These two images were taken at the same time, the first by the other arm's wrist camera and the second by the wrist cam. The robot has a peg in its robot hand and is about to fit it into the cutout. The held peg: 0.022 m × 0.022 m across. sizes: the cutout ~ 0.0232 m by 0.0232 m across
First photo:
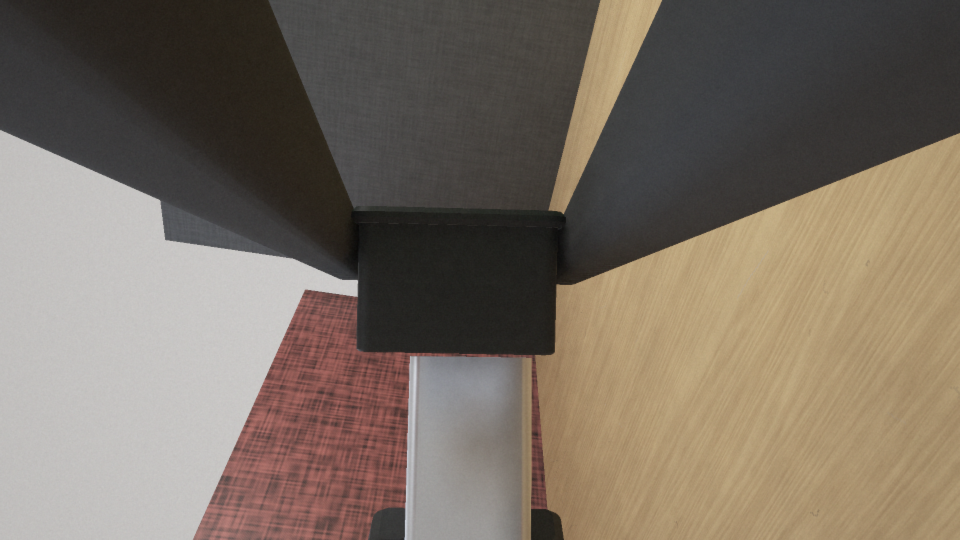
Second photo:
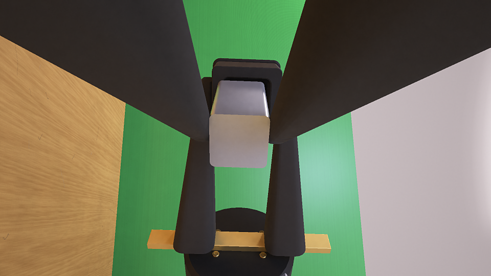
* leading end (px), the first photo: (469, 356)
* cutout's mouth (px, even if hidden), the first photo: (456, 342)
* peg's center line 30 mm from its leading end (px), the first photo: (467, 518)
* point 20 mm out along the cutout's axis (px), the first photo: (453, 445)
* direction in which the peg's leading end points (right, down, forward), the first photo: [0.01, -0.99, 0.13]
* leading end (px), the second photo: (240, 103)
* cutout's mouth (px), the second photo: (246, 102)
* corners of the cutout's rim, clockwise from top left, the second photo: (222, 77), (271, 79), (268, 125), (222, 123)
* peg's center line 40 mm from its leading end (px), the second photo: (239, 140)
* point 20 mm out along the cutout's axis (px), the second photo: (246, 112)
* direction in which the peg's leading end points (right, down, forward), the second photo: [0.00, -0.45, 0.89]
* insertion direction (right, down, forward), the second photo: [-0.01, -0.33, 0.94]
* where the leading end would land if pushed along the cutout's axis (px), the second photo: (240, 101)
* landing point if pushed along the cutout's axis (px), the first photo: (470, 342)
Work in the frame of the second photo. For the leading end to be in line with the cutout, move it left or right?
right
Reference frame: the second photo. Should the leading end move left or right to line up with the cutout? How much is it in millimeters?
right, 2.7 mm
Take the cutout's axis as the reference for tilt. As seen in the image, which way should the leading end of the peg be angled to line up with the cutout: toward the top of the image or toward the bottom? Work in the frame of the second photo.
bottom
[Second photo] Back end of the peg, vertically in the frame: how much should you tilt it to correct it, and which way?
7°, up
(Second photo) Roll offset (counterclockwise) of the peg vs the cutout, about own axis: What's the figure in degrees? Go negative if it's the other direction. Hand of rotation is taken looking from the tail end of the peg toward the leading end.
0
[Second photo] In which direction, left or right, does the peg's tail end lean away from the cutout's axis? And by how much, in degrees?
0 degrees
